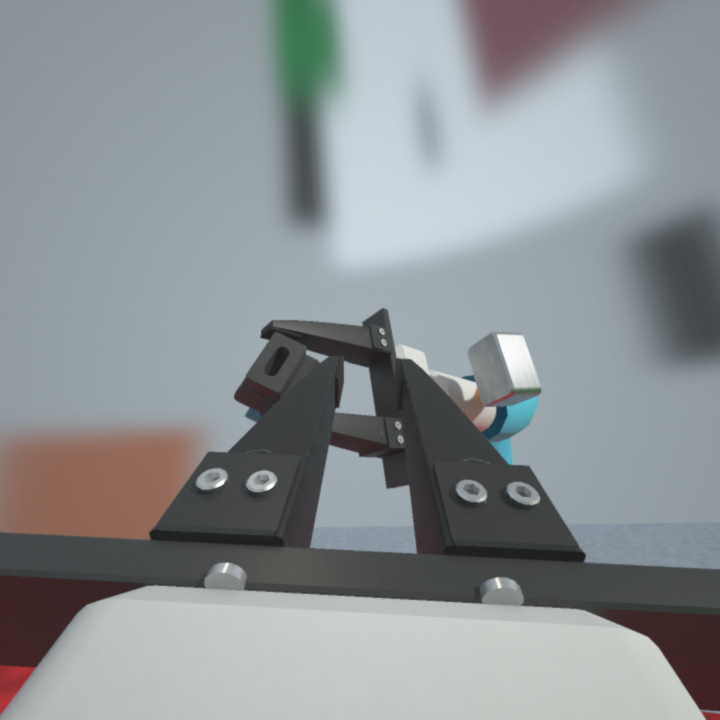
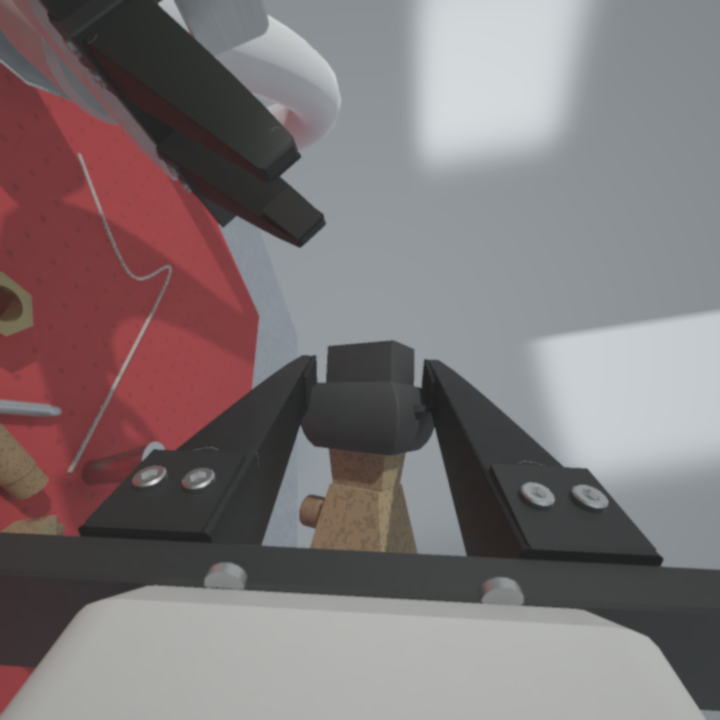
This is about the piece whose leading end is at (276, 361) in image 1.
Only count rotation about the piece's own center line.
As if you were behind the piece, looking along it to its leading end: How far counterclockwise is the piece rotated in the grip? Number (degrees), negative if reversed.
31
